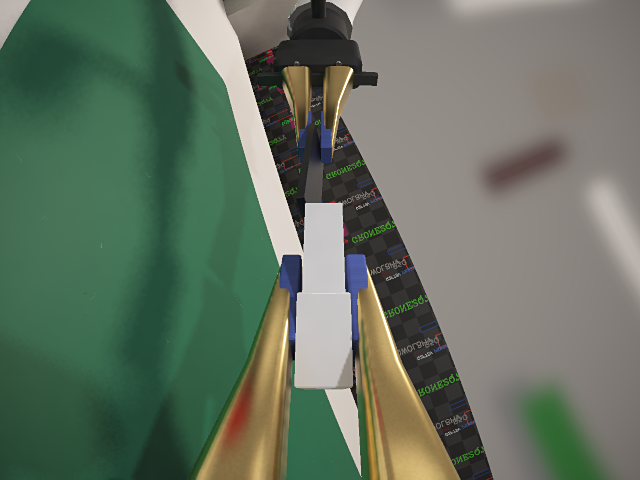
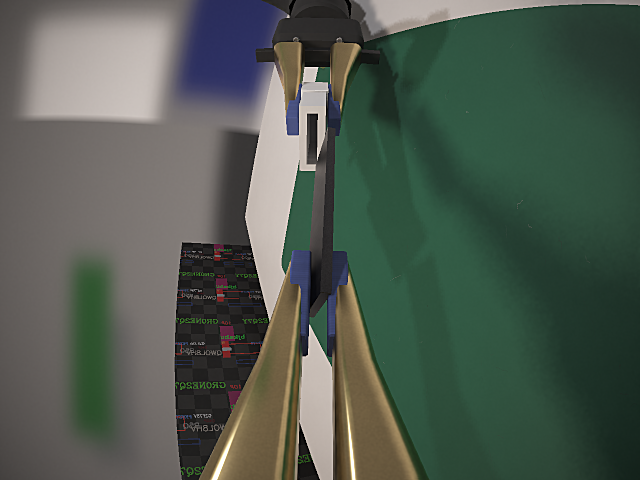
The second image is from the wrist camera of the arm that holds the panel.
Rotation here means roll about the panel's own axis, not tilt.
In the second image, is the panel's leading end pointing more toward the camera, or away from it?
Away
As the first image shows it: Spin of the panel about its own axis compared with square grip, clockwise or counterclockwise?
Counterclockwise
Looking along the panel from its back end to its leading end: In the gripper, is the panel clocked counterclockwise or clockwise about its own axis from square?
Clockwise
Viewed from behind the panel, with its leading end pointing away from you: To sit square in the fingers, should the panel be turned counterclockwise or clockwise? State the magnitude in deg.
12° counterclockwise
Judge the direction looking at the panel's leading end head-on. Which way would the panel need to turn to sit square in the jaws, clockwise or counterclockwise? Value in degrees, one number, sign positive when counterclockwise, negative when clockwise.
-12
